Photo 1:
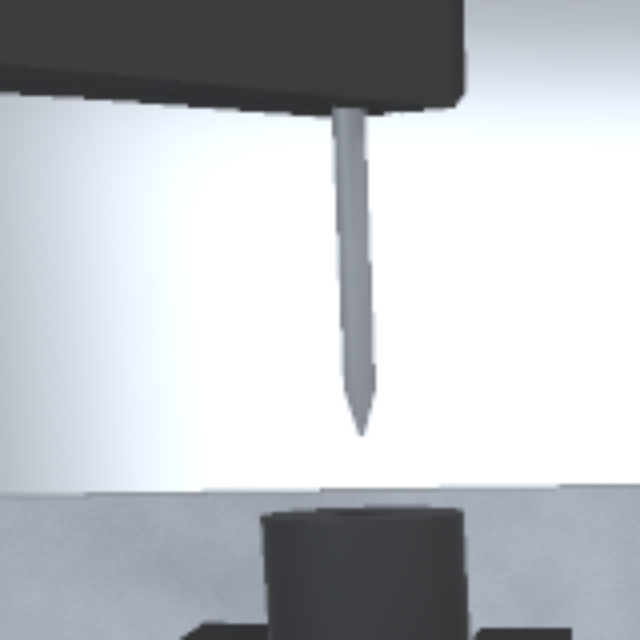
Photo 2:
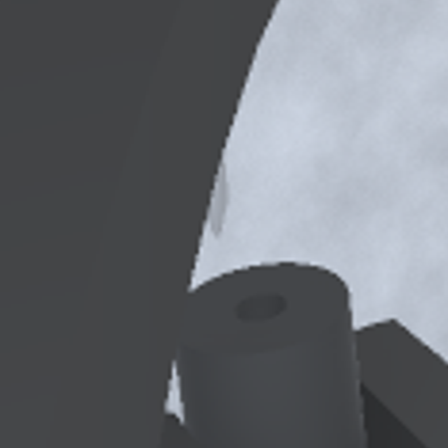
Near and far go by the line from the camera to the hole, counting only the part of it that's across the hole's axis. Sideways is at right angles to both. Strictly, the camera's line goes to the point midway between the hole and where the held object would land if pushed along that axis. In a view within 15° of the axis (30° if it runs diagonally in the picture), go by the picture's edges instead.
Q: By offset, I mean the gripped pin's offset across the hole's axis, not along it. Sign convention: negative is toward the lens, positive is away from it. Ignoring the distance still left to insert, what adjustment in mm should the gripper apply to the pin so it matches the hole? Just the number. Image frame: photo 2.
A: -2.9
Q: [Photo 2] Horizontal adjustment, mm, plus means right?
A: 2.4 mm
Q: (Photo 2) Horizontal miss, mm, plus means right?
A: -2.4 mm
